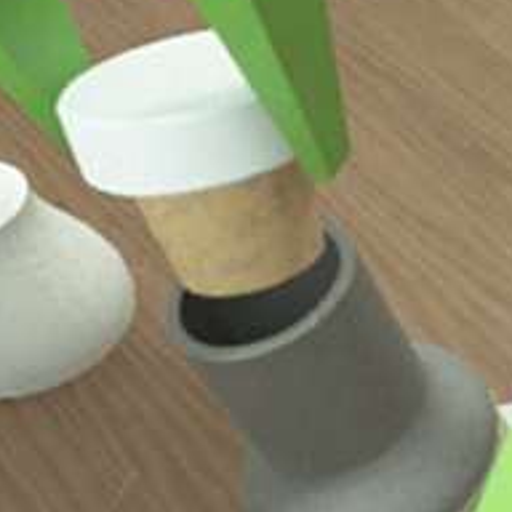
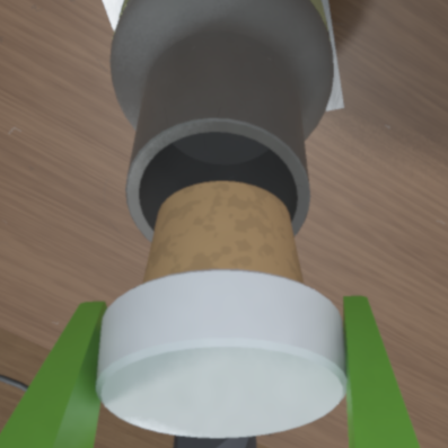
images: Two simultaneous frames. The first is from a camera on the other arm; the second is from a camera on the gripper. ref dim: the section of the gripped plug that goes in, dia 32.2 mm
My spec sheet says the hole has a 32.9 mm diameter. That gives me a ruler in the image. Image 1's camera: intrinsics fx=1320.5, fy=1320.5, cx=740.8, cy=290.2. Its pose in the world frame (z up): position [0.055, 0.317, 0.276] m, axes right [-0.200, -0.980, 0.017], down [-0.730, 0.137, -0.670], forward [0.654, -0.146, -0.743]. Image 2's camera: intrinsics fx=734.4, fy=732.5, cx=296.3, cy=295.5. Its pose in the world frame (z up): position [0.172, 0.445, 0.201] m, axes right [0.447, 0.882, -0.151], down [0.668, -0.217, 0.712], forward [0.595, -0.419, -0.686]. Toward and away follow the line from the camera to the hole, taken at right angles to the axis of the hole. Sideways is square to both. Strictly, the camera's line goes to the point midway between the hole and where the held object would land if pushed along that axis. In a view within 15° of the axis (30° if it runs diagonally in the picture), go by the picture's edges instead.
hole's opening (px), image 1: [259, 283]
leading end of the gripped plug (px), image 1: [253, 258]
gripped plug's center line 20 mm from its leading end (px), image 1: [221, 165]
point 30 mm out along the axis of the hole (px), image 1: [183, 169]
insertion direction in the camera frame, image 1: [0.19, 0.67, 0.72]
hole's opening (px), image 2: [219, 200]
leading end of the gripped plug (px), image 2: [224, 222]
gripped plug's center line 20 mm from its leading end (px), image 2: [224, 307]
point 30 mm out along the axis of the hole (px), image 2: [215, 301]
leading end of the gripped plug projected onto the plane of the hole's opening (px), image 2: [224, 211]
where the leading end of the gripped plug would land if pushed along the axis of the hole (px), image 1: [262, 272]
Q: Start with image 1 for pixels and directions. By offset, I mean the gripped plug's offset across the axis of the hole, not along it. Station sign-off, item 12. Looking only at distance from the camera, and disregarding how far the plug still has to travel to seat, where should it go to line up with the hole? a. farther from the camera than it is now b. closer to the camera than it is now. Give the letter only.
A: b
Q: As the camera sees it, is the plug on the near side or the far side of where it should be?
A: the far side
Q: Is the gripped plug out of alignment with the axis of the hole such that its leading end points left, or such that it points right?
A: left
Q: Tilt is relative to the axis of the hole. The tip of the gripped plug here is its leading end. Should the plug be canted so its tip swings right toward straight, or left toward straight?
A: Right
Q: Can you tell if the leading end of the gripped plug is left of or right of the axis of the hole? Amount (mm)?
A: 2 mm right
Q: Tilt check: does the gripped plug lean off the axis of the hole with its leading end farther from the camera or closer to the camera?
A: closer
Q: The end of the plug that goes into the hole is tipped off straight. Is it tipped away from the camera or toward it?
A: toward
